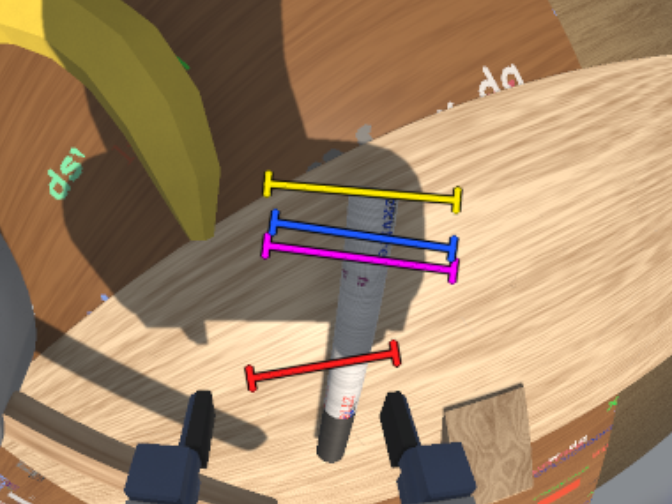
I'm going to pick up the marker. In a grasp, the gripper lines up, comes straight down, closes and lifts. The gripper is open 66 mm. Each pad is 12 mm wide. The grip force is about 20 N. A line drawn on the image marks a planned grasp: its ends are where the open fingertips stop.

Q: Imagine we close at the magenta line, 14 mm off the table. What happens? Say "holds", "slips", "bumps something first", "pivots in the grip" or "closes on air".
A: slips
